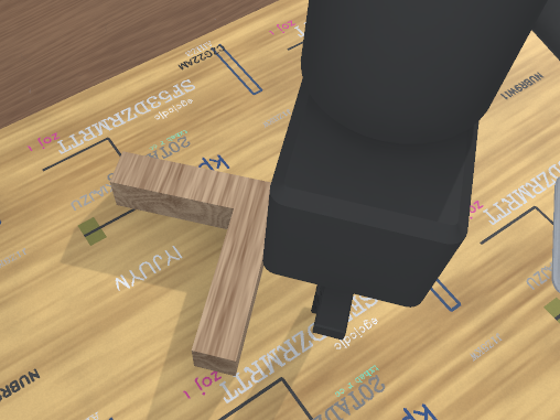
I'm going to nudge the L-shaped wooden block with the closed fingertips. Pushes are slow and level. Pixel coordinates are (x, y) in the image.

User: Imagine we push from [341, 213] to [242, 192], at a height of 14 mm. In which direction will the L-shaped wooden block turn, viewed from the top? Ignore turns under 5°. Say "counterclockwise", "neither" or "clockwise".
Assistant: counterclockwise

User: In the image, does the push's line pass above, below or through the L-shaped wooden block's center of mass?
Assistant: Above it

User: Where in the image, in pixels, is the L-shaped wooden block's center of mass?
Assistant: [213, 237]

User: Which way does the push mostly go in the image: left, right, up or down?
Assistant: left
